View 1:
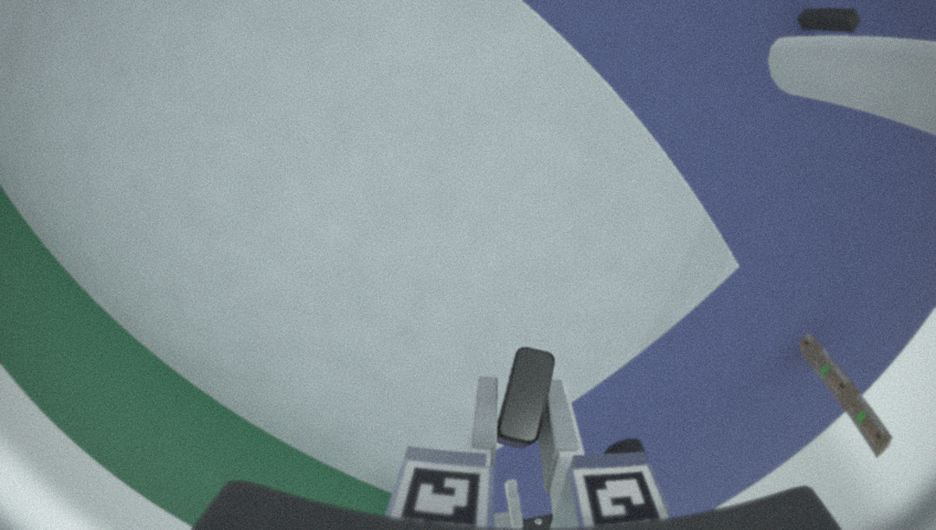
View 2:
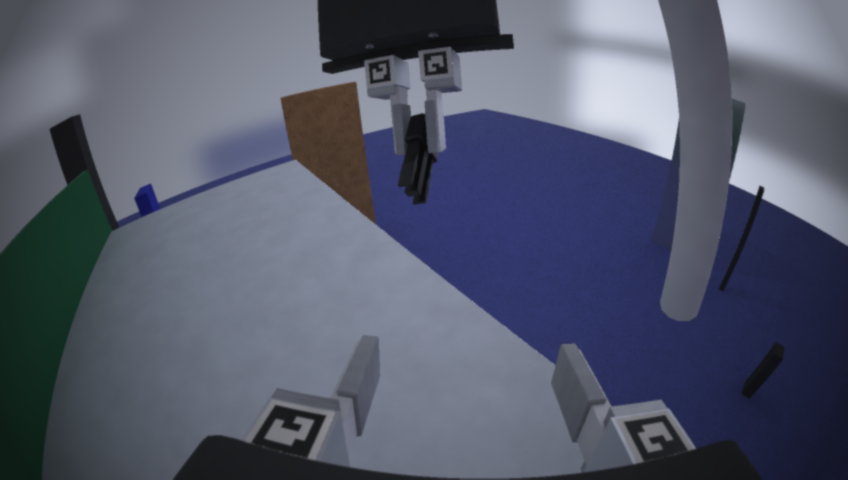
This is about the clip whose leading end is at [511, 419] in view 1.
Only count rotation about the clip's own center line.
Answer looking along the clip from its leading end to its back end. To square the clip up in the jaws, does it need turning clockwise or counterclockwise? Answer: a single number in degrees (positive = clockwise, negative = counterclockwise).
11.1

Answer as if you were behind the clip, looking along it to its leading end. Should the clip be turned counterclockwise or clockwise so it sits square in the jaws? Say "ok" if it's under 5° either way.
counterclockwise

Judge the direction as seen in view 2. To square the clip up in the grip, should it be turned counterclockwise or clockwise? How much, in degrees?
clockwise, 11.1°

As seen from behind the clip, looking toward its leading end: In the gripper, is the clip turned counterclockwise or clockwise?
clockwise
